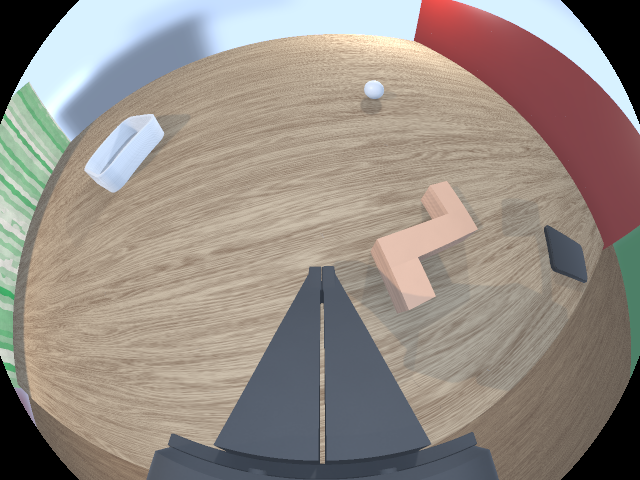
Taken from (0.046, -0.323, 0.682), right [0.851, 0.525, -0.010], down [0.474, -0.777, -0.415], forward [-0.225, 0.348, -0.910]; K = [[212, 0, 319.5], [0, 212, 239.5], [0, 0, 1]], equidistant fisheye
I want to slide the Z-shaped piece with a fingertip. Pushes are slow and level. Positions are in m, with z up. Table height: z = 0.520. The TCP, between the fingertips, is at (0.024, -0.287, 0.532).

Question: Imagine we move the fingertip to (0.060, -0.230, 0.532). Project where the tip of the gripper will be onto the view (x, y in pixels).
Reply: (395, 236)

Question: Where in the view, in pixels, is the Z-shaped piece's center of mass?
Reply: (428, 239)

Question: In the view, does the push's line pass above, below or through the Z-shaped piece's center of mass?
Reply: Above it

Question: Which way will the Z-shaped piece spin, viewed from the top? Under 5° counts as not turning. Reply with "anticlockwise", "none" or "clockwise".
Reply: clockwise
